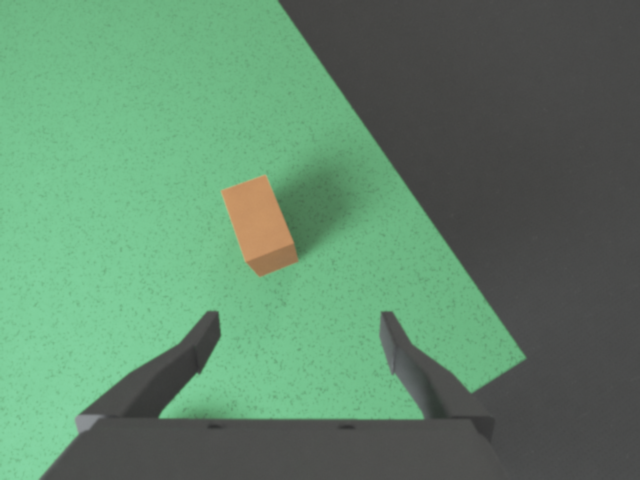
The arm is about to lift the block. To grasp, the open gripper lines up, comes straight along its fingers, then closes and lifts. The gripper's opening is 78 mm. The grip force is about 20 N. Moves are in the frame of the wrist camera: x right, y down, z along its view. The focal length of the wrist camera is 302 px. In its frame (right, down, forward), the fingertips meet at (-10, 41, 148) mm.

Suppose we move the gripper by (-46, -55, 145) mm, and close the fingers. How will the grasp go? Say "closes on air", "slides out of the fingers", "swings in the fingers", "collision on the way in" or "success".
success

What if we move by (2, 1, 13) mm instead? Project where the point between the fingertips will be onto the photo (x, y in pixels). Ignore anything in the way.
(305, 318)

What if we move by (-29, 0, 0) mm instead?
(241, 323)
